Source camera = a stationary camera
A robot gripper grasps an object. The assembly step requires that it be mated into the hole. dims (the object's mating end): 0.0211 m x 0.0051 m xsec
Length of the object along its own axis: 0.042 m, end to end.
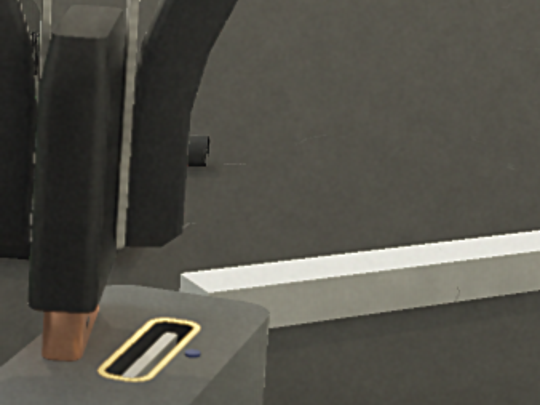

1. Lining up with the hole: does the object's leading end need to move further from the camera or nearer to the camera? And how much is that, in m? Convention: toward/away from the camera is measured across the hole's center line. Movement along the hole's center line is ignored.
0.0047 m nearer
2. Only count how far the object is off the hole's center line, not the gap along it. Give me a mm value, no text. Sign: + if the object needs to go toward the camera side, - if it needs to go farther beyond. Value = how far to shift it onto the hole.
4.7
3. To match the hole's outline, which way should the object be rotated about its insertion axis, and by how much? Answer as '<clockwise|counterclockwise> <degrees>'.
clockwise 14
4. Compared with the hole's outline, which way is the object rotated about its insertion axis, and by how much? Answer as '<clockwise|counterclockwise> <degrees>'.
counterclockwise 14
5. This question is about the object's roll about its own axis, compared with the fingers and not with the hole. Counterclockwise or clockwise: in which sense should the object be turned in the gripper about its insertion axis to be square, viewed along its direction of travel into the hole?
Counterclockwise
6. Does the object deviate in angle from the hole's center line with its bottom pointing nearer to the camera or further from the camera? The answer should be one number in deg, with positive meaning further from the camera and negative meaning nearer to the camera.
0
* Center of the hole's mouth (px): (150, 348)
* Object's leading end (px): (71, 332)
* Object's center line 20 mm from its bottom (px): (79, 185)
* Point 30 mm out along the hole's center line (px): (165, 124)
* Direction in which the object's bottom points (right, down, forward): [-0.10, 0.98, 0.19]
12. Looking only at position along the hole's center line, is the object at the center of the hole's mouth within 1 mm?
Yes
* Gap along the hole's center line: 0.0002 m
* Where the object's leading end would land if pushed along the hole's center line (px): (71, 333)
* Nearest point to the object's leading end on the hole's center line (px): (150, 347)
